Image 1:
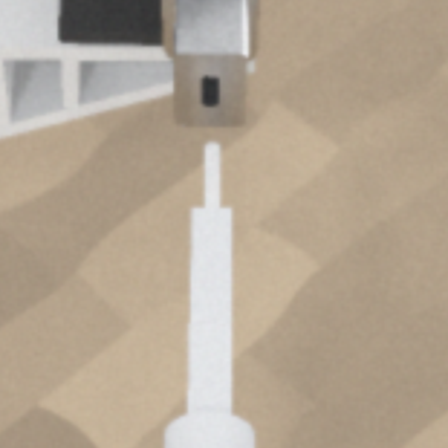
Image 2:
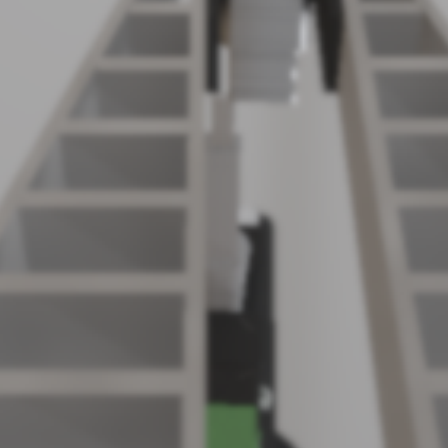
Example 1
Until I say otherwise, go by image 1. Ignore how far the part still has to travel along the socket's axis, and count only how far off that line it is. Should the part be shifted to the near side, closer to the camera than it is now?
Yes
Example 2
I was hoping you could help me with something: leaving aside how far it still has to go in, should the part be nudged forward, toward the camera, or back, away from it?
forward
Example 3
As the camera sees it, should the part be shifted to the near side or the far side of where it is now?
the near side
